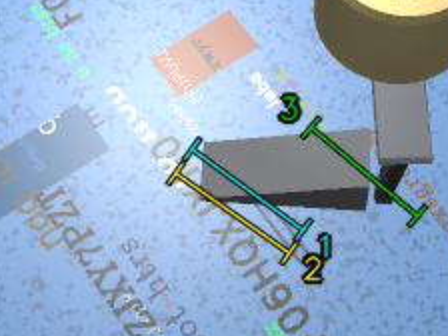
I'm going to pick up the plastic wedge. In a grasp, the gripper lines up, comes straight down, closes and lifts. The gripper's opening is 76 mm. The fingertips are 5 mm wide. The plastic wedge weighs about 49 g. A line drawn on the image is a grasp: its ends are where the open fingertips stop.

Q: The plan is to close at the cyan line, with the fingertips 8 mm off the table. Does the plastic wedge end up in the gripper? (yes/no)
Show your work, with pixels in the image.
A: Open fingertips: (192, 149) and (303, 230)
Way in: clear.
The fingers overlap it by 7 mm from their tips.
They meet a corner or a slope.
That's too steep for friction to hold.
Answer: no
